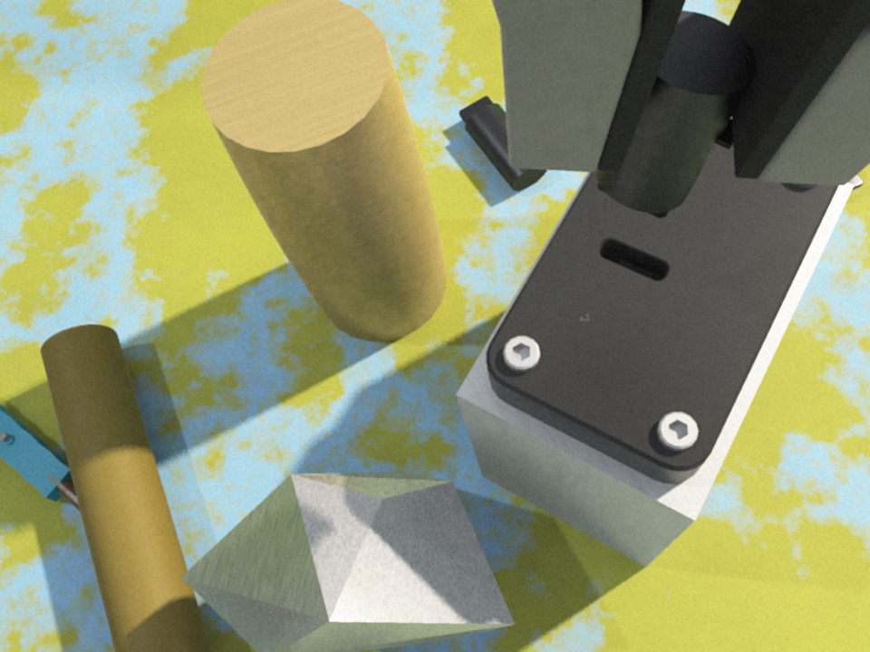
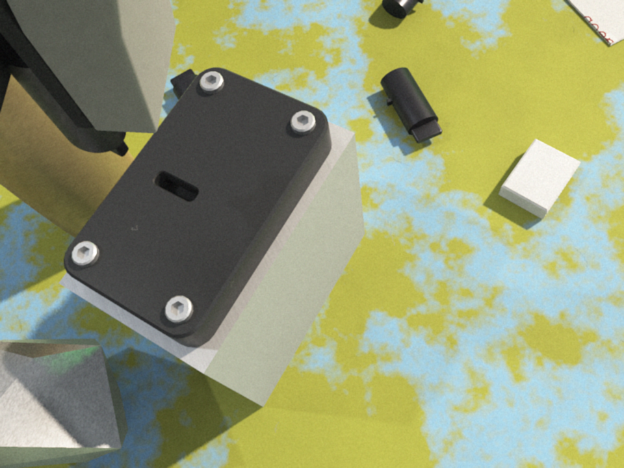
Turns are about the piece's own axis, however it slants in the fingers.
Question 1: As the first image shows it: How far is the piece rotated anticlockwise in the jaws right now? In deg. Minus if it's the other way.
-25
